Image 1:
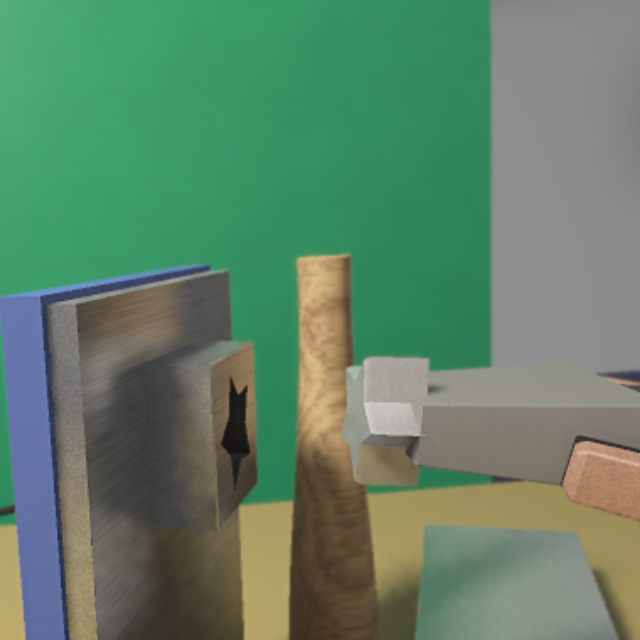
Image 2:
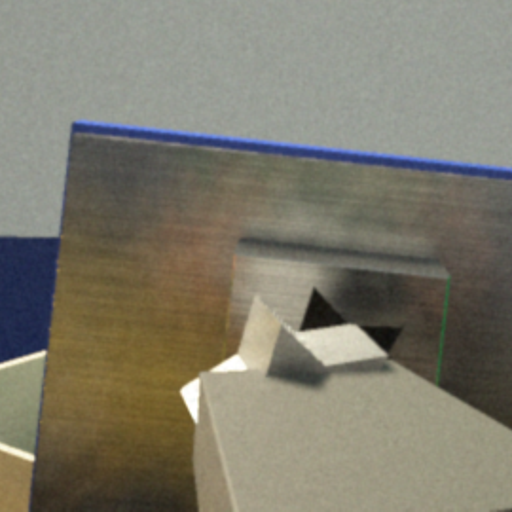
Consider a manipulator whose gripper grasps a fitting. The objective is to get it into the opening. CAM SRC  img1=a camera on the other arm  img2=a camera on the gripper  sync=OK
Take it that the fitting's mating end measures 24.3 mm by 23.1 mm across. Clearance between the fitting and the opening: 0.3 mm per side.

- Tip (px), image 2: (274, 380)
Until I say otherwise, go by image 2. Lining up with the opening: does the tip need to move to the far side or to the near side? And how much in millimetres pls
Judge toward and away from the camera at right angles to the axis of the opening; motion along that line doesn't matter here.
6.2 mm to the far side
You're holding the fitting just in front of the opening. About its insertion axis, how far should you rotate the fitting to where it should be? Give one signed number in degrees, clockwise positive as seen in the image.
+2.5°
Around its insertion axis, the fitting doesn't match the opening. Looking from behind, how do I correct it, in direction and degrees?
Clockwise by 2.5°
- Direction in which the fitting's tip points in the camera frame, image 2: [-0.35, -0.13, 0.93]
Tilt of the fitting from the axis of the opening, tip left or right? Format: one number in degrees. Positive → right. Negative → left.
-19.3
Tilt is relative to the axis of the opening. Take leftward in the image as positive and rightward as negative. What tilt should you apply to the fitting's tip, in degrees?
-19.3°
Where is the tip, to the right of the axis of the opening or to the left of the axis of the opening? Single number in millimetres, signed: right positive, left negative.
-8.0
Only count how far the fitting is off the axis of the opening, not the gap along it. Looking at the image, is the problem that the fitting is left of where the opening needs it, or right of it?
It's left of it.
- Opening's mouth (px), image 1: (237, 429)
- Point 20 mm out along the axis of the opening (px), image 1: (334, 431)
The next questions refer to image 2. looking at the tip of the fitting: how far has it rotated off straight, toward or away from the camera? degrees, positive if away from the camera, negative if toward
-7.7°
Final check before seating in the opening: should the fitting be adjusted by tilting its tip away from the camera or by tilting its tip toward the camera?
It should be adjusted by tilting its tip 7.7° away from the camera.
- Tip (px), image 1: (354, 415)
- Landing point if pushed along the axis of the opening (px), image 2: (279, 330)
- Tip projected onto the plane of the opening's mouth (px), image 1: (225, 413)
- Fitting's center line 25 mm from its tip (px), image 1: (489, 420)
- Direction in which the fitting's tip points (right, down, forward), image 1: [-1.00, -0.03, 0.04]
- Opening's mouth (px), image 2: (330, 368)
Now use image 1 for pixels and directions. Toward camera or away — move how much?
9.6 mm away from the camera.
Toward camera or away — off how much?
9.6 mm toward the camera.
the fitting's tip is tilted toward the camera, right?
yes
